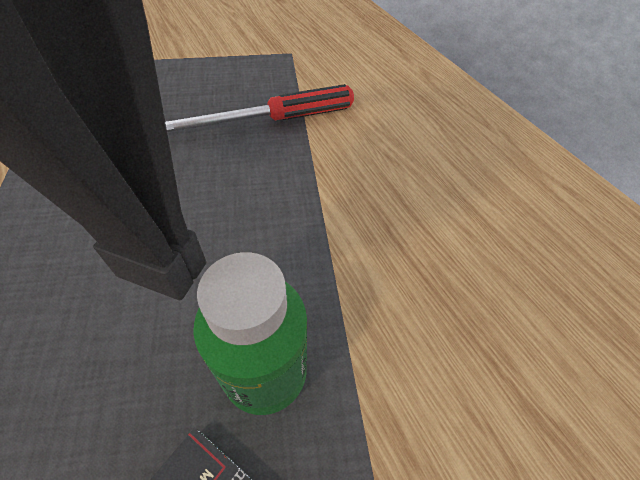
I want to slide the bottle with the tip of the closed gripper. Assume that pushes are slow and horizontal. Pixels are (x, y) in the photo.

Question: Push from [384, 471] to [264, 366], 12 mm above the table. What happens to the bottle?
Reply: It slides along, and stays upright.
